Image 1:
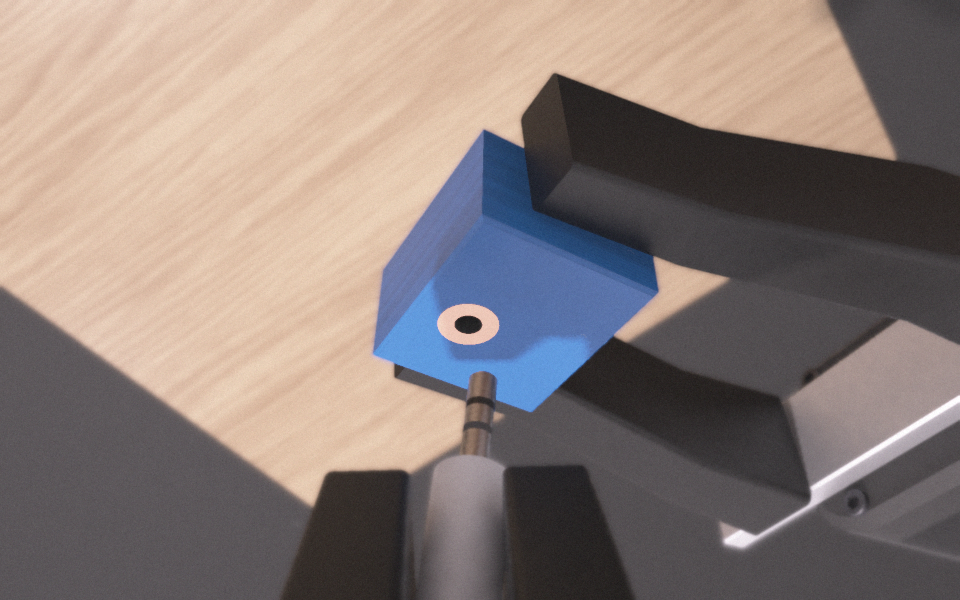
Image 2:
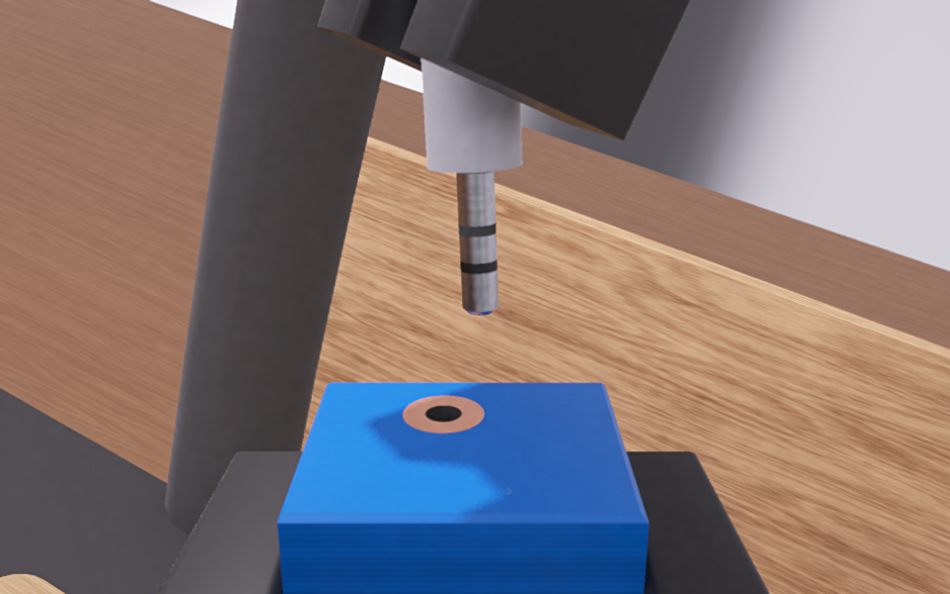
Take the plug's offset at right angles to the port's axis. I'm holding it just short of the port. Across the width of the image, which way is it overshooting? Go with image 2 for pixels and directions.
To the right.

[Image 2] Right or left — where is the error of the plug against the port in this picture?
Right

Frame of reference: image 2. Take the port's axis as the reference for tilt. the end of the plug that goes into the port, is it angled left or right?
right

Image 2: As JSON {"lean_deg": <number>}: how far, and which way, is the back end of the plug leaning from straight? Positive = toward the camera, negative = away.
{"lean_deg": -4}

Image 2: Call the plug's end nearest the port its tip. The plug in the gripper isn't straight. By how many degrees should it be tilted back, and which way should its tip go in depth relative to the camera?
4°, tip away from the camera
